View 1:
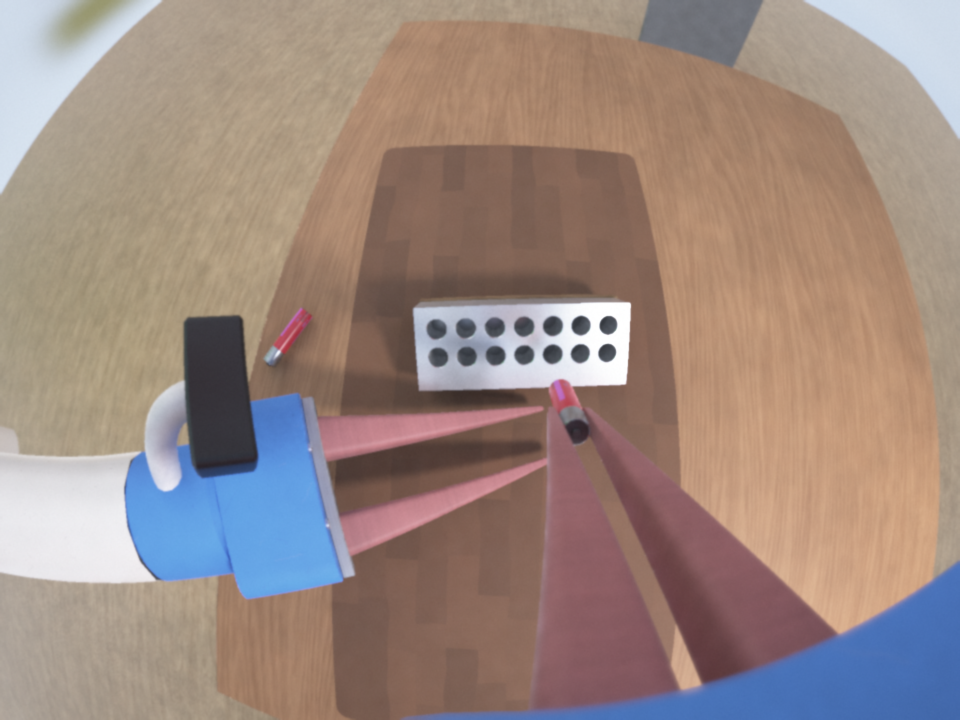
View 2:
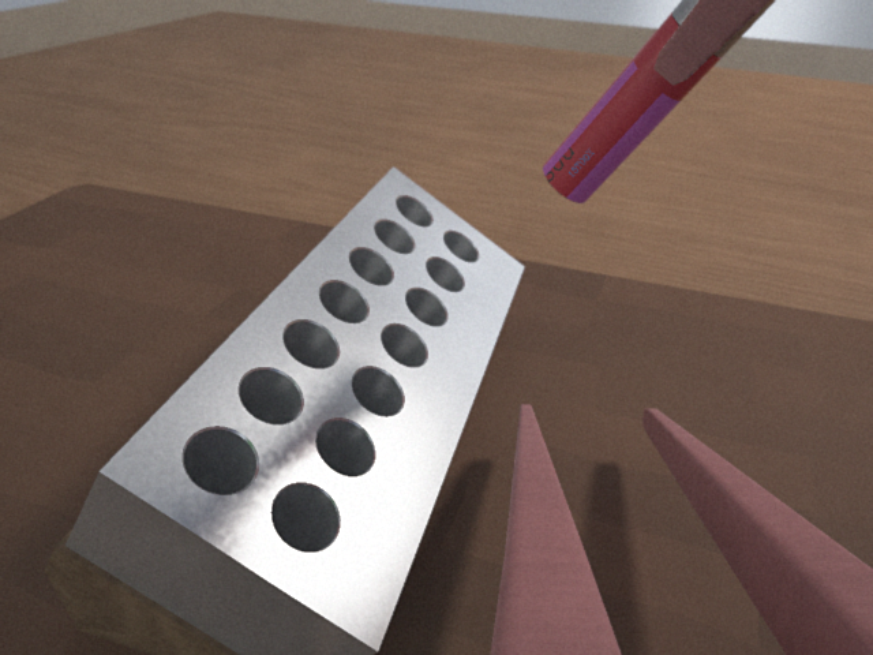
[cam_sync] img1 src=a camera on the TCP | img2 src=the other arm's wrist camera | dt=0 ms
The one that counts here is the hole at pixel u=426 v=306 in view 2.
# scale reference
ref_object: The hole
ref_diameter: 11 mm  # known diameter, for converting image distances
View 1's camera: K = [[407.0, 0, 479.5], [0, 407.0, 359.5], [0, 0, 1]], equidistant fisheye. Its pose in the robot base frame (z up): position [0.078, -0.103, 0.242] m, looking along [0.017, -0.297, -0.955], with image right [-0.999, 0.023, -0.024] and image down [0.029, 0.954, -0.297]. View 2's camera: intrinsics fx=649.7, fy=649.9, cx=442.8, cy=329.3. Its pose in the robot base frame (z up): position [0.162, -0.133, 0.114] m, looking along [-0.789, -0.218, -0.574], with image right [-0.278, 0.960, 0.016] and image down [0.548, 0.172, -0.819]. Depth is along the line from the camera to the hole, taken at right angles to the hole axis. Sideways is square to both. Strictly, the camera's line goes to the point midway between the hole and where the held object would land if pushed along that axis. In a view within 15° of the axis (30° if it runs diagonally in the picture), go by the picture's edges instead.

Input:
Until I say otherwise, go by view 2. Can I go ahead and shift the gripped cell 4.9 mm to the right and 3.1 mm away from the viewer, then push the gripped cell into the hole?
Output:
Not yet. That move goes the wrong way. Tilt the gripped cell's tail end 3° away from the viewer, pivoting on its tip. Move the gripped cell 4.9 mm to the left and 3.1 mm away from the viewer. Then slide it straight in.
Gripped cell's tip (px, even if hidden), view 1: (560, 389)
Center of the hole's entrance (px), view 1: (552, 354)
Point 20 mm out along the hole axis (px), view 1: (559, 364)
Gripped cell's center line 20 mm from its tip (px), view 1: (566, 406)
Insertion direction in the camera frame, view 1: [0.01, -0.27, 0.96]
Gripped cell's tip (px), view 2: (564, 183)
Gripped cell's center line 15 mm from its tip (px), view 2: (619, 121)
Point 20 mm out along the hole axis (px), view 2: (475, 248)
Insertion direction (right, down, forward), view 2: [-0.53, 0.60, 0.60]
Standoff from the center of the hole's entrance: 44.6 mm
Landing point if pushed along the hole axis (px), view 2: (437, 326)
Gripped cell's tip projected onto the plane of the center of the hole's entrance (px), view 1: (545, 362)

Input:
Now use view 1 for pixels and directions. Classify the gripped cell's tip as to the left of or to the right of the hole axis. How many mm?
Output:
5.5 mm left

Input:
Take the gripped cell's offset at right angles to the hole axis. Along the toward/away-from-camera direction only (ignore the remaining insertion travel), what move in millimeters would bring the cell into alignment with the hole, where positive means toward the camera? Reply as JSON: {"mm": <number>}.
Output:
{"mm": 2.0}

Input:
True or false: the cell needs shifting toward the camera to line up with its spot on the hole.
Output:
True
